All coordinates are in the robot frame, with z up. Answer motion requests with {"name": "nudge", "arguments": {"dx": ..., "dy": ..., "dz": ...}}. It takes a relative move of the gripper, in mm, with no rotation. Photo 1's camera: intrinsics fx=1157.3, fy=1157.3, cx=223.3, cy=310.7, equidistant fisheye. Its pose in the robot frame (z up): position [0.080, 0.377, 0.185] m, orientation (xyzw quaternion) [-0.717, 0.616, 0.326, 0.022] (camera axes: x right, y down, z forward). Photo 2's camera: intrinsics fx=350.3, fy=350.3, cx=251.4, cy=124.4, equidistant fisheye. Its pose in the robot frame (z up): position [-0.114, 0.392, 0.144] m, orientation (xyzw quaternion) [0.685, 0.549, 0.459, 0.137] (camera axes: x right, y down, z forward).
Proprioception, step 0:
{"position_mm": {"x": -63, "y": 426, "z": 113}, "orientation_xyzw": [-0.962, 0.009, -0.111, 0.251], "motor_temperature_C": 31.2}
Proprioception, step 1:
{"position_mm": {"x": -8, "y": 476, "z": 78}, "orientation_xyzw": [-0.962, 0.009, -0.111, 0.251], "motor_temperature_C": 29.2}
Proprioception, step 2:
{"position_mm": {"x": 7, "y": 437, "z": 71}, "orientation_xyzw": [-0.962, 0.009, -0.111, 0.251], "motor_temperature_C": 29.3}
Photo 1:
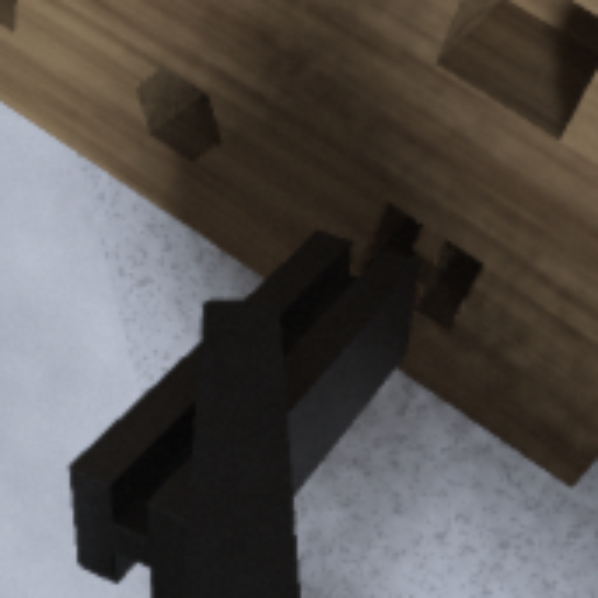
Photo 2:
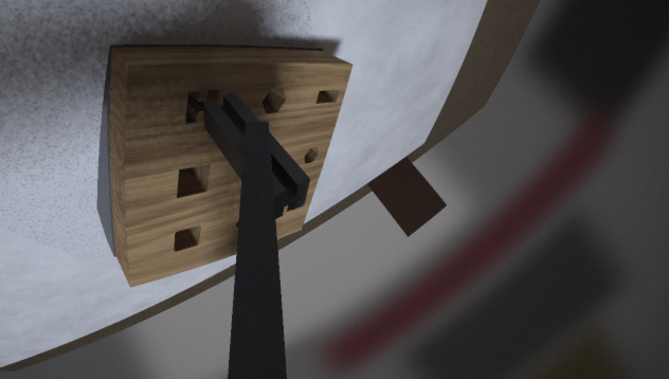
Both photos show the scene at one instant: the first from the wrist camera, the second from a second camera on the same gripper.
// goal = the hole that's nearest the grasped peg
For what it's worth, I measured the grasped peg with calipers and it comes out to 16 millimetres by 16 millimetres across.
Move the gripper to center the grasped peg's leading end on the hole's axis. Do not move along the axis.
{"name": "nudge", "arguments": {"dx": 0, "dy": -5, "dz": 0}}

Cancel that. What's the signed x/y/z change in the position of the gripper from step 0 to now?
{"x": 70, "y": 11, "z": -42}
